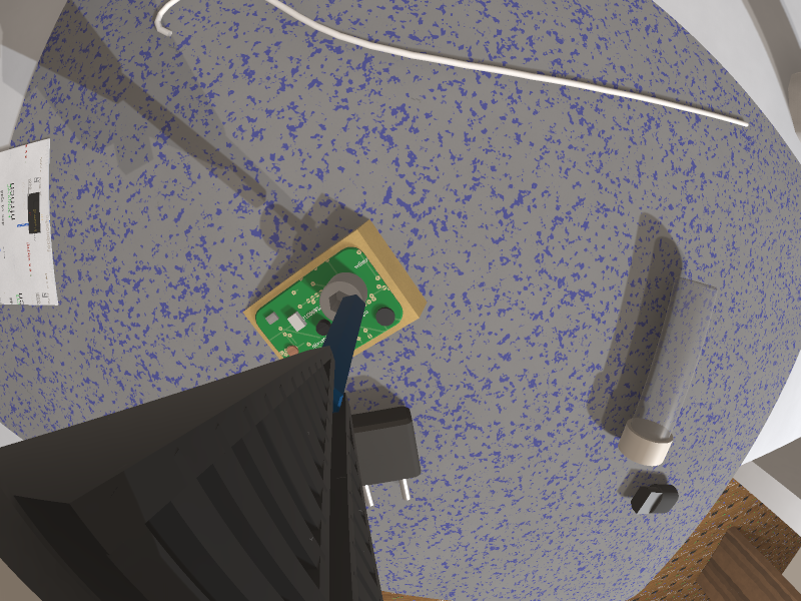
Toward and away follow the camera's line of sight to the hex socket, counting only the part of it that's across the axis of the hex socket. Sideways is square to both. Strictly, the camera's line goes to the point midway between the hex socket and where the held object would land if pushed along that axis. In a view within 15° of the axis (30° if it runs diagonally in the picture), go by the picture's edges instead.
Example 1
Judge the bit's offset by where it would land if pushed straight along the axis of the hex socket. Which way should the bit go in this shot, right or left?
It should go left.

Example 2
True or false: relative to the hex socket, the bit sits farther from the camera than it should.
False

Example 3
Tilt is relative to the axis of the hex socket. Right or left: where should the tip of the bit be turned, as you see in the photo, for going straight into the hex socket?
right

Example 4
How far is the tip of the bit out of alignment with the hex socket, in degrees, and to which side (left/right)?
3 degrees, left

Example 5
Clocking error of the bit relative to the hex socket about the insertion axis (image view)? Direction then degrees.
CW 21 deg

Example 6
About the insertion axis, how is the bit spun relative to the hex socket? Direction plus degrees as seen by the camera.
CW 21°

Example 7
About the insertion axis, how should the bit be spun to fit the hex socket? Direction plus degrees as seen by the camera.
CCW 21°

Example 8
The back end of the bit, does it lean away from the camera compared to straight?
No

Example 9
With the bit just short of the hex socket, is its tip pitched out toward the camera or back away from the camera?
Back away from the camera
